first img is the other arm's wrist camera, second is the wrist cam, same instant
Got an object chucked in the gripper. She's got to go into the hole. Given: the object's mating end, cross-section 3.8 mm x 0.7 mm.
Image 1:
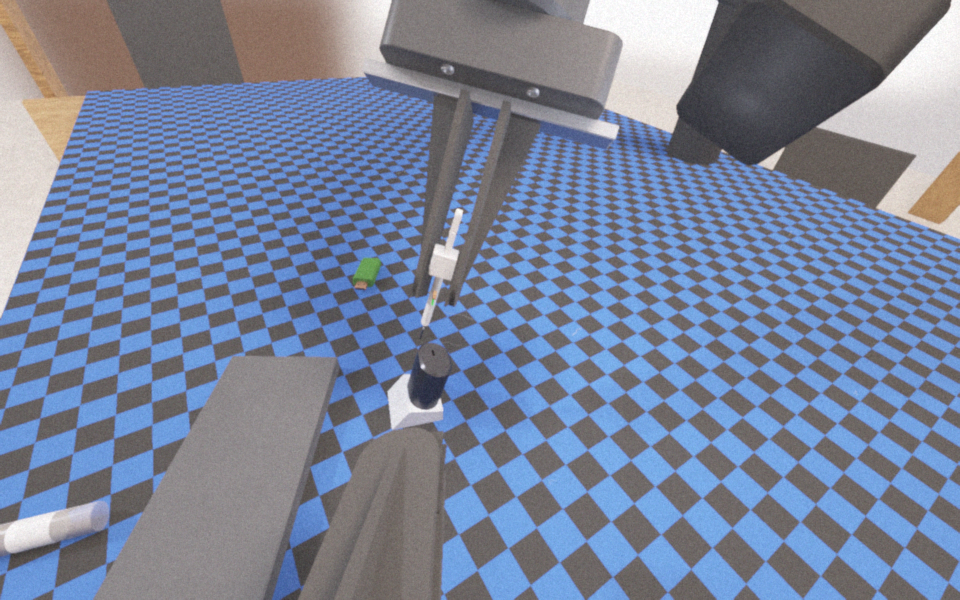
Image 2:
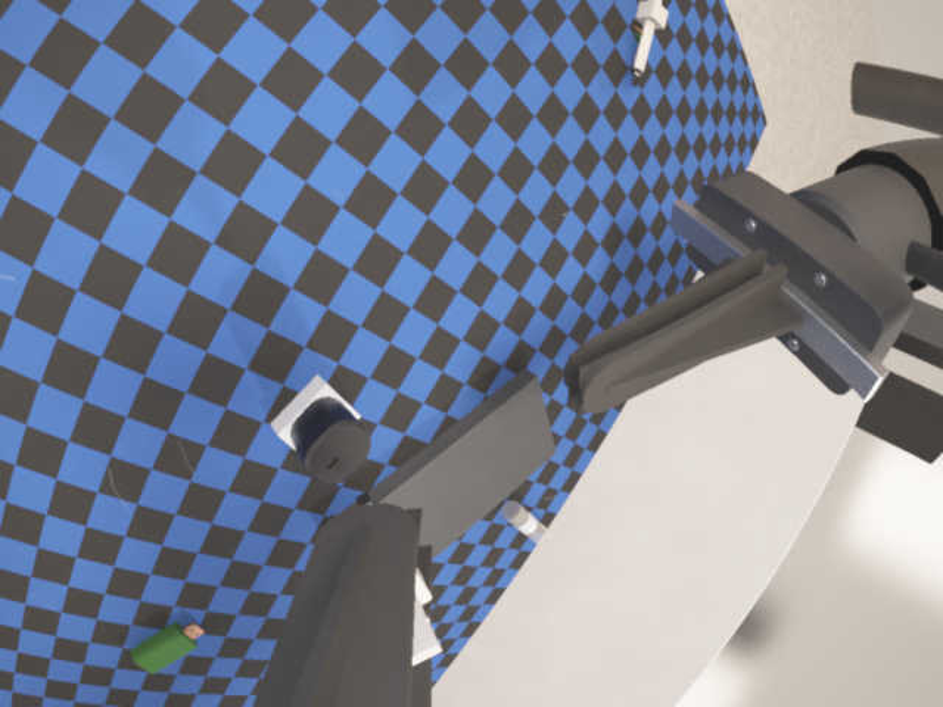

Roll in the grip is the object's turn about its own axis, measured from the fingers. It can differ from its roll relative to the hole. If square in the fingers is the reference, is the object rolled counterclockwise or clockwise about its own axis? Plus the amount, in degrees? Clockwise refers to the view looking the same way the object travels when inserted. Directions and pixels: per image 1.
Hard to tell from this view: somewhere between 7.0° clockwise and 23.0° counterclockwise. I'd look again from closer, or from another side.

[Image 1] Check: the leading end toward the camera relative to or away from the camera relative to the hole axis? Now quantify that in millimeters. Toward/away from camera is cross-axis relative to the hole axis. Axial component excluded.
Toward, 3 mm

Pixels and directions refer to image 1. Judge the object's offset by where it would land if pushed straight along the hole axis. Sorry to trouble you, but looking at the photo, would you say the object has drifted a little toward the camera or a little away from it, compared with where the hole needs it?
toward

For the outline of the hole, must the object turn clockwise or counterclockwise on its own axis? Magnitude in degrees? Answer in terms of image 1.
Unclear from this view: probably between 3.0° clockwise and 27.0° counterclockwise. I'd look again from closer, or from another side.

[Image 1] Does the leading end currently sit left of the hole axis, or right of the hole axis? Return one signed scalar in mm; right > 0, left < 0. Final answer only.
-8

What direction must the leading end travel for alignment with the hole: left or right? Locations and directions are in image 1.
Right

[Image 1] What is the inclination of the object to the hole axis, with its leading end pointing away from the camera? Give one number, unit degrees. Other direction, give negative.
-8.3
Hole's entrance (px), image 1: (433, 352)
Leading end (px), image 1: (420, 337)
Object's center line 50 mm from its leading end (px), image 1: (450, 239)
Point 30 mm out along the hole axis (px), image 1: (449, 305)
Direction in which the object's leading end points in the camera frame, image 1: [-0.31, 0.84, 0.44]
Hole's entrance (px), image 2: (333, 464)
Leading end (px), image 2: (361, 495)
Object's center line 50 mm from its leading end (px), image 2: (406, 614)
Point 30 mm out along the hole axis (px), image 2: (364, 511)
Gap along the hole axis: 10 mm
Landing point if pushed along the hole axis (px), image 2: (352, 481)
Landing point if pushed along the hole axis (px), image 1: (416, 351)

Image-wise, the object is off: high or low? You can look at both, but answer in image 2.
Low

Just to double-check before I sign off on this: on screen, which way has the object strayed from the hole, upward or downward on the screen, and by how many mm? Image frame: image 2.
Downward, 7 mm
